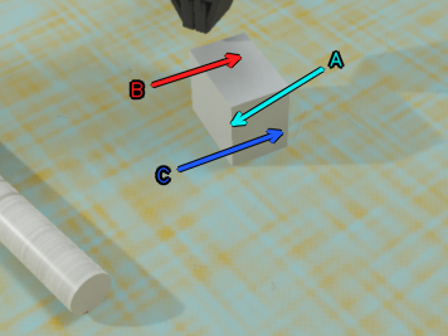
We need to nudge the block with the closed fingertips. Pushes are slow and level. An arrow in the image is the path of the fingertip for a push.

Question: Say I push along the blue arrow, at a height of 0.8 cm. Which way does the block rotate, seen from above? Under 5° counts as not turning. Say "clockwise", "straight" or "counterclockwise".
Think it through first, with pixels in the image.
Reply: The push goes from (179, 169) to (280, 132).
In the image, it goes mostly right.
The center of mass is at (238, 98). Projected to the push's height, it's at (238, 112).
The push's line passes below the center of mass.
Pushing right, below the center of mass, turns it counterclockwise.
Answer: counterclockwise
